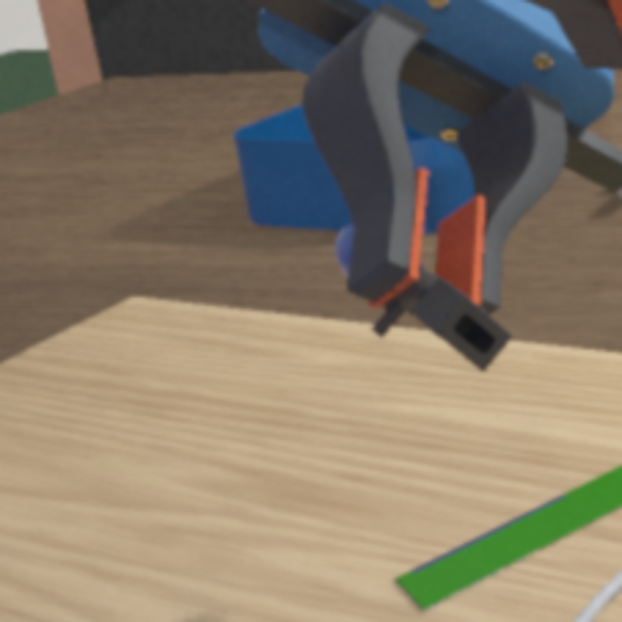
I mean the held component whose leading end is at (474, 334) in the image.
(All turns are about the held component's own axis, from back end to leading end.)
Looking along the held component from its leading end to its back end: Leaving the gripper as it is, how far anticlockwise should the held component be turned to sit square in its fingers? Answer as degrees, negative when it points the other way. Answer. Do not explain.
15.7

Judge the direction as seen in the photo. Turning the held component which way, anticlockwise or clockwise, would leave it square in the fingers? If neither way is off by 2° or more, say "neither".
anticlockwise

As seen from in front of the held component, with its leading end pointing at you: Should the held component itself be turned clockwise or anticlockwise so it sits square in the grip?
anticlockwise

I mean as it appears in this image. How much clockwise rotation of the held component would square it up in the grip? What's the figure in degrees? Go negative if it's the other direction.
-15.7
